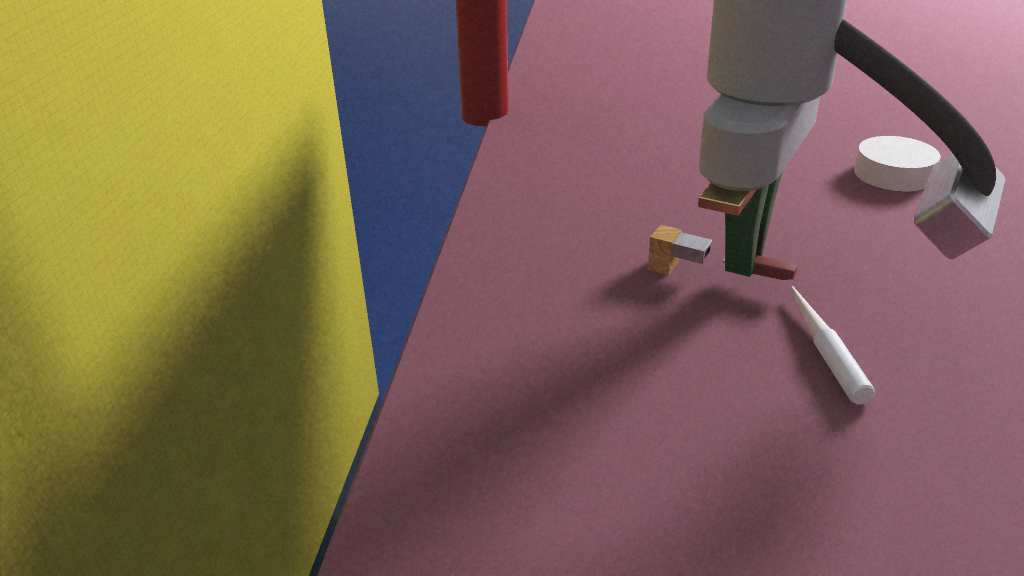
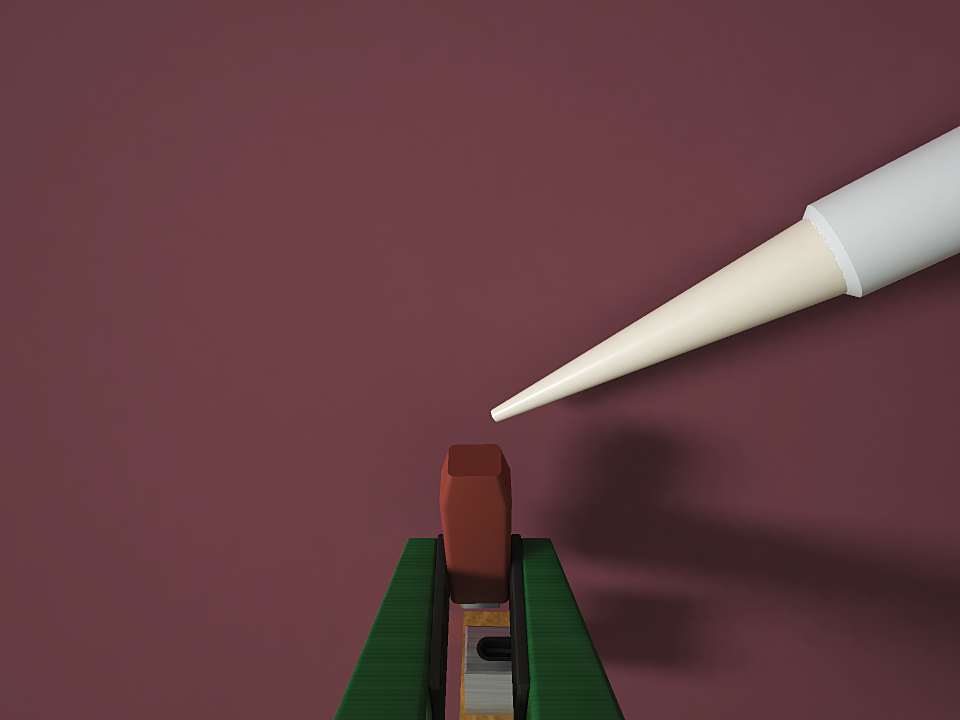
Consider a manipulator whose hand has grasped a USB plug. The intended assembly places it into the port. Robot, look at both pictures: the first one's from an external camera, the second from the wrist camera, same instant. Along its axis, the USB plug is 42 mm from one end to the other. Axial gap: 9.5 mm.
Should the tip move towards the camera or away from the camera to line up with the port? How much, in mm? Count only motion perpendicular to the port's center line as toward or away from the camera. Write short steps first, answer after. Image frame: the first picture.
The first picture: tip at (724, 258), port at (707, 252)
The second picture: tip at (481, 602), port at (503, 648)
Let g be the gap along the axis, d the offset away from the first picture's camera, and s the offset downward in the first picture
s ≈ 1.2 mm
In the first picture it looks 10.6 mm out along the axis: 0.97 g + 0.24 d = 10.6
In the second picture it looks -4.7 mm across the axis (right is positive): -0.88 d + 0.47 s = -4.7
Solving: g = 9.4 mm, d = 6.0 mm
Final answer: 6.0 mm towards
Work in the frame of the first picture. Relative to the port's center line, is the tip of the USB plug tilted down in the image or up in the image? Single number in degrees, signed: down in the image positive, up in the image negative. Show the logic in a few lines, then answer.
Tip at (724, 258)
30 mm back along its center line: (774, 268)
If it were straight, that would be at (774, 270)
The difference has a component of 2.2 px up in the image
At about 1.71 px/mm, that's 2.2 / 1.71 = 1.3 mm
Its back end leans asin(1.3 / 30) = 2° that way, so its tip points down in the image
Final answer: 2
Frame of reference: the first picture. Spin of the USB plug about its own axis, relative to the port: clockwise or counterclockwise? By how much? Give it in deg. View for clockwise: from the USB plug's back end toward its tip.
1° counterclockwise
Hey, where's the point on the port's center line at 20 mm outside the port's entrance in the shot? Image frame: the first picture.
(740, 260)
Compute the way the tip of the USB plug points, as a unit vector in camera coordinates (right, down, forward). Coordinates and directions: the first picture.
[-0.87, -0.22, 0.43]
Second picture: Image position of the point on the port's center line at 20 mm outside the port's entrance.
(506, 594)
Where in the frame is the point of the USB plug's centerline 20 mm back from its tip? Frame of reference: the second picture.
(478, 544)
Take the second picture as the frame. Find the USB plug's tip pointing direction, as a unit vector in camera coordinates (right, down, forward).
[0.02, 0.76, 0.65]
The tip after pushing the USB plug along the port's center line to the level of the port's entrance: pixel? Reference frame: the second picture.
(480, 627)
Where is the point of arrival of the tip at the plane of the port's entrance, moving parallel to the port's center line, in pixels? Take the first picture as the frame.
(709, 254)
